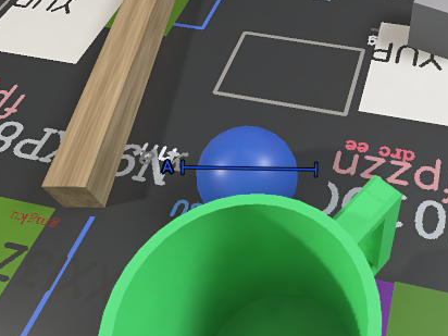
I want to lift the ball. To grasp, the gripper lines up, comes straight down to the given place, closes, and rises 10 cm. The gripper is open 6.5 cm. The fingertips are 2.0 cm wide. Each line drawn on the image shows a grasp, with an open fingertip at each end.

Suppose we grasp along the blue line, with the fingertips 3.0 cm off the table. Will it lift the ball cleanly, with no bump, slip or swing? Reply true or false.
true
